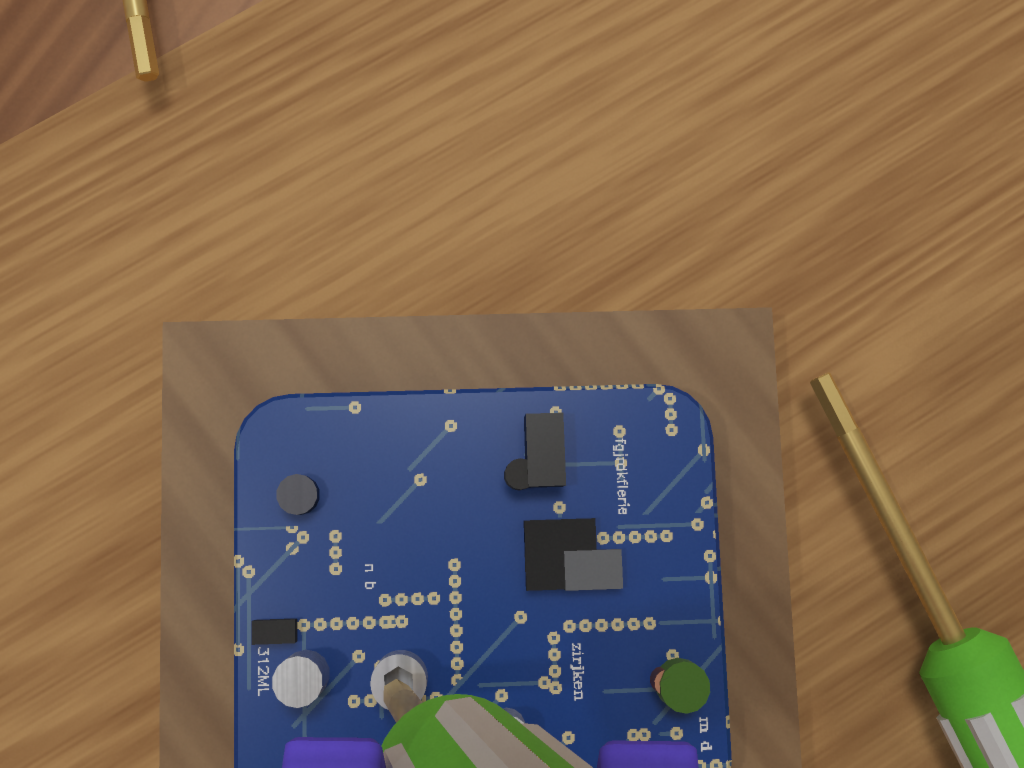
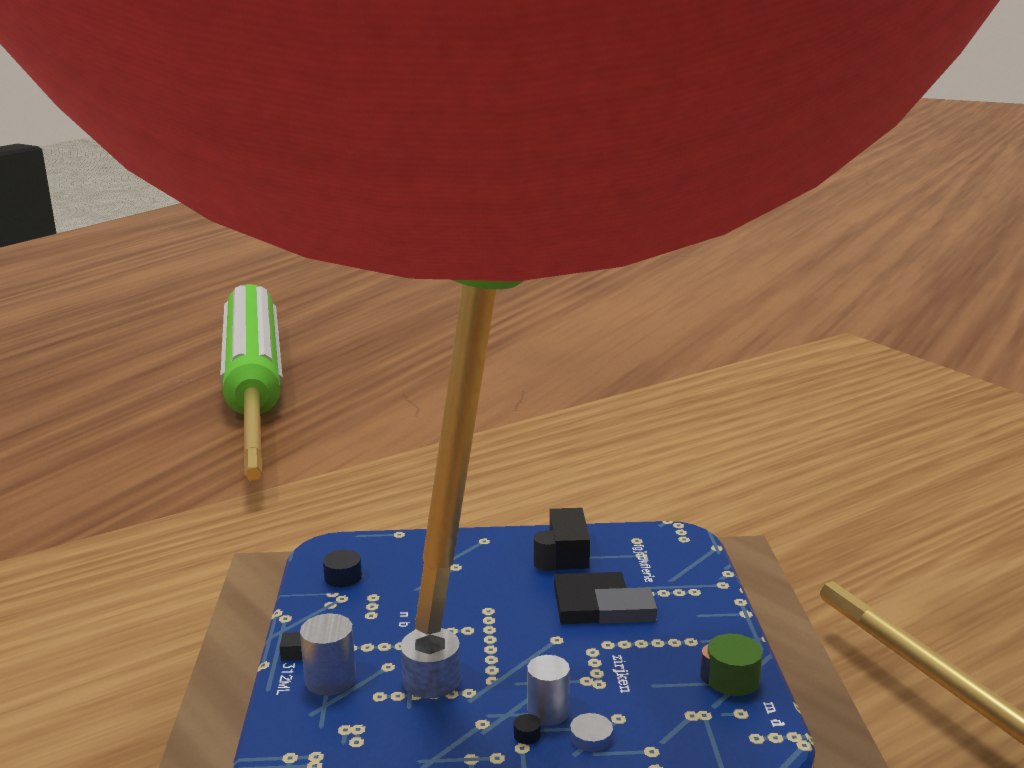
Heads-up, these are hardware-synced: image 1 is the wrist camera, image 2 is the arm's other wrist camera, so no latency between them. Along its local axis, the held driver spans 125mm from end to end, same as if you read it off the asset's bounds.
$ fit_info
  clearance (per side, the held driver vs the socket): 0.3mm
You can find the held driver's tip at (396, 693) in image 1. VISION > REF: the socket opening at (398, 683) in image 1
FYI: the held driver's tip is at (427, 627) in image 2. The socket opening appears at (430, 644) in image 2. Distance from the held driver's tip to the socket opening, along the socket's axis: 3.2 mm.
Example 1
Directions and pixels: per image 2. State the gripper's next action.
Tilt the held driver's rear end 9° to the left, pivoting on its tip. Roll it 2° anticlockwise, as seen from its rear end. Move the held driver 0.9 mm further from the camera. Then slide it straight in.
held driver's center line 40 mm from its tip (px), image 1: (439, 756)
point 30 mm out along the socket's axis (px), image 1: (382, 722)
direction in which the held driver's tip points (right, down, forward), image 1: [-0.20, 0.12, 0.97]
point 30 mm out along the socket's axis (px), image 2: (420, 431)
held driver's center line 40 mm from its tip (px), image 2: (472, 332)
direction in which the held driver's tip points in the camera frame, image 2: [-0.15, 0.92, 0.37]
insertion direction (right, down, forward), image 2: [0.01, 0.93, 0.38]
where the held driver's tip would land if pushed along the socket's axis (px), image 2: (428, 648)
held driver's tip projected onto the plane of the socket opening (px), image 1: (397, 689)
